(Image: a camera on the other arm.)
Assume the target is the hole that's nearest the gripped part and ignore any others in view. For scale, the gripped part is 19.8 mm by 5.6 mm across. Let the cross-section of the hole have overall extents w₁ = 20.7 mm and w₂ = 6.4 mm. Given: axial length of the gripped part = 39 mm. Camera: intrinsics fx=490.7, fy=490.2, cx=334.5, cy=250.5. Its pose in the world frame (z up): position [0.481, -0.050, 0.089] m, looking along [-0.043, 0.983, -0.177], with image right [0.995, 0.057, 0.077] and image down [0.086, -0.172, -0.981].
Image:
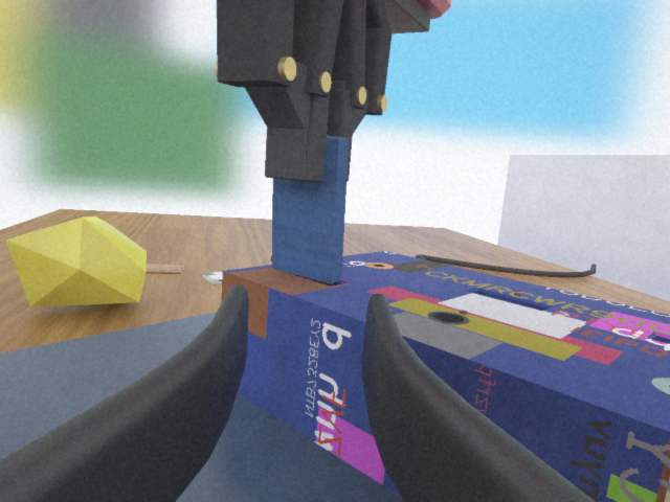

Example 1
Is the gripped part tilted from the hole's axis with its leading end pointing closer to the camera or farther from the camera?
farther
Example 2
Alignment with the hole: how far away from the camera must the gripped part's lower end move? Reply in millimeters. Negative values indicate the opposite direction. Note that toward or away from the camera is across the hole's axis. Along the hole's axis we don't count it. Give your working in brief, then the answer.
Leading end at [306, 273], hole at [312, 276]
Gap along the axis ≈ 1.0 mm
Pushed straight in, it lands at [306, 277]
Its miss has a component of 1.4 px closer to the camera
Scale that way ≈ 0.8 px/mm
Offset = 1.4 / 0.8 = 1.7 mm
So: 1.7
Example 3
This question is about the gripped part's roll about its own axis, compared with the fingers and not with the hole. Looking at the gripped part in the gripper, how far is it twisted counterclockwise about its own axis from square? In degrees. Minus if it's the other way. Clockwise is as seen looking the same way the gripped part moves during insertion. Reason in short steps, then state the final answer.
Across its leading end, its midline runs from [277, 266] to [336, 281]
Square in the fingers, that would run from [277, 266] to [336, 281]
So it's rolled about 0°
So: 0
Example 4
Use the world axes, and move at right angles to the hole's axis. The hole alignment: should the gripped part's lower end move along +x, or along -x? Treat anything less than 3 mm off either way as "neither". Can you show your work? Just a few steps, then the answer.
Move right ≈ 1.8 mm, along [1.00, 0.09, 0.00]
Move farther from the camera ≈ 1.8 mm, along [-0.09, 1.00, 0.00]
x: 1.8 × 1.0 + 1.8 × -0.09 = 1.6 mm
So: neither
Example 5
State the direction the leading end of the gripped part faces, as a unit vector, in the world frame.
[0.02, 0.16, -0.99]
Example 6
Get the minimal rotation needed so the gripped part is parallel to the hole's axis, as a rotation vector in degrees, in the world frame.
[-9, 1, 0]
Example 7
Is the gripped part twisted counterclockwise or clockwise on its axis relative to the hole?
counterclockwise
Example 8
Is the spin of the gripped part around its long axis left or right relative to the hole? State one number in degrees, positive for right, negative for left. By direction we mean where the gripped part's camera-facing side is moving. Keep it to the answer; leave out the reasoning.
15
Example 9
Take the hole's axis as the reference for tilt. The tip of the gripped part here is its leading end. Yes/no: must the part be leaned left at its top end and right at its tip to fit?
no
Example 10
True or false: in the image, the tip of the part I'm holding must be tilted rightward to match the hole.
False
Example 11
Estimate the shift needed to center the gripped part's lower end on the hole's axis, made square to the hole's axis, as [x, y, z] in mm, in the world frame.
[1.6, 1.9, 0.0]
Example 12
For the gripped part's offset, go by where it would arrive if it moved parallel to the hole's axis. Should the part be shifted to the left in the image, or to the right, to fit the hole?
It should be shifted to the right.
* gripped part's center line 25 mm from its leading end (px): [308, 187]
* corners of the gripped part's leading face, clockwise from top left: [272, 268], [283, 263], [341, 278], [331, 284]
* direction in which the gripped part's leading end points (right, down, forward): [-0.05, 0.94, 0.33]
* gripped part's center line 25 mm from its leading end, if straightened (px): [312, 185]
